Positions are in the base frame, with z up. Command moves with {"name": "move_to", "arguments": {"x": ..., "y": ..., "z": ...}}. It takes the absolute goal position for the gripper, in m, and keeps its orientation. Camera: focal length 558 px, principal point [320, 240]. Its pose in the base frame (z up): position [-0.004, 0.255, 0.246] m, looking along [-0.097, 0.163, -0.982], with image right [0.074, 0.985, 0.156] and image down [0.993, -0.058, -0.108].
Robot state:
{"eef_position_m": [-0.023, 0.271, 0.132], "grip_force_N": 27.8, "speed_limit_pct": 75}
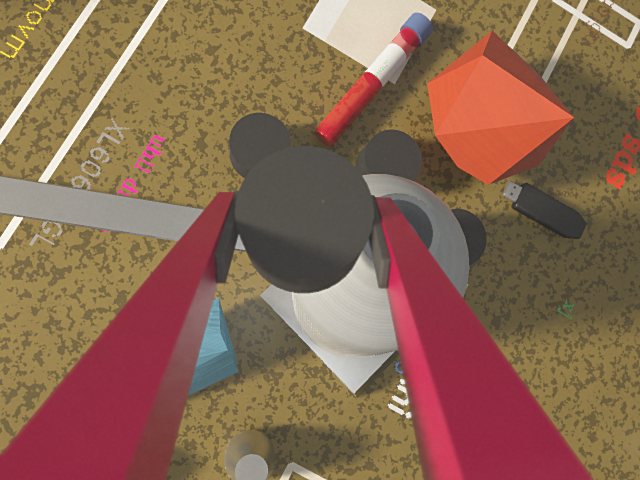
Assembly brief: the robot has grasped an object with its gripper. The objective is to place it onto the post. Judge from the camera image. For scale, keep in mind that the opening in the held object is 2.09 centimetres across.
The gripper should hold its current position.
{"name": "move_to", "arguments": {"x": -0.023, "y": 0.271, "z": 0.132}}
